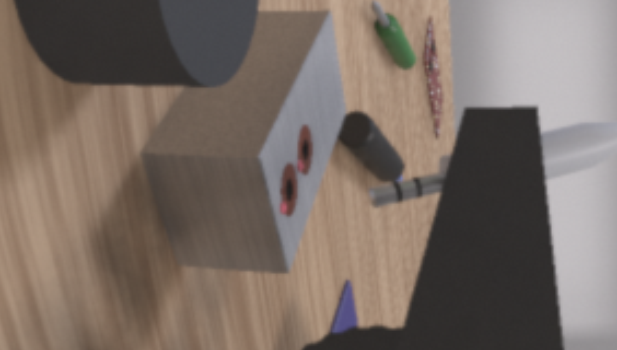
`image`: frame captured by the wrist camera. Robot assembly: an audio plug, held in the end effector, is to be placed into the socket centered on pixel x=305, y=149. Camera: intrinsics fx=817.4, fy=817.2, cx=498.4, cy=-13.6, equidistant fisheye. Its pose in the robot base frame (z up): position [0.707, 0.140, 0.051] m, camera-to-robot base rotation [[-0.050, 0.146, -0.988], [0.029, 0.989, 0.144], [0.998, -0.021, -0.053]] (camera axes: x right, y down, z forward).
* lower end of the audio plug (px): (369, 198)
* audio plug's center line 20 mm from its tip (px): (480, 172)
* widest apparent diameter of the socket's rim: 22 px
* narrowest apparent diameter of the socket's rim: 6 px
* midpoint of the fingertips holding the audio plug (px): (503, 142)
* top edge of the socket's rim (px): (305, 138)
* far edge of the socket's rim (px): (308, 150)
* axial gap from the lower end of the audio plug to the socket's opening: 13.3 mm
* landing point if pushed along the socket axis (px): (293, 196)
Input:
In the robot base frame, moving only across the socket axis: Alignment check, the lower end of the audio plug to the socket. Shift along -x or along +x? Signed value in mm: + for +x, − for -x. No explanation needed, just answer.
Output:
-9.4
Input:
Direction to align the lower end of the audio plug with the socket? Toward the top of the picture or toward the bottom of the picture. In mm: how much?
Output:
up, 8.1 mm
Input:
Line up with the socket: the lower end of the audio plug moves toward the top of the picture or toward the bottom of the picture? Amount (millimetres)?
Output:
up, 8.1 mm
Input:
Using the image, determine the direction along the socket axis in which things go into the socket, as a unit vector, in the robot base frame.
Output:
[0.00, 0.00, -1.00]
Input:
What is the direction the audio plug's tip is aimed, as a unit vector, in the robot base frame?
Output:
[0.47, 0.05, -0.88]
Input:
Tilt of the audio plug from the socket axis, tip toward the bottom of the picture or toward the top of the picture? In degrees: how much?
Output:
down, 13 degrees
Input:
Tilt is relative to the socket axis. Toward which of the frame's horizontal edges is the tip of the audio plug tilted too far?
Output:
Toward the bottom edge
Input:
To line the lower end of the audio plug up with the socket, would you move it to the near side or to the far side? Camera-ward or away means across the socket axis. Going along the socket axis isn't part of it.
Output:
far side
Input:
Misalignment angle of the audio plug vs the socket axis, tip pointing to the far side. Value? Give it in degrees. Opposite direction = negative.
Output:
-25
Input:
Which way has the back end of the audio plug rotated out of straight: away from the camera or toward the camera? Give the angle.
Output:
Away from the camera, 25°
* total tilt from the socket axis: 28 degrees
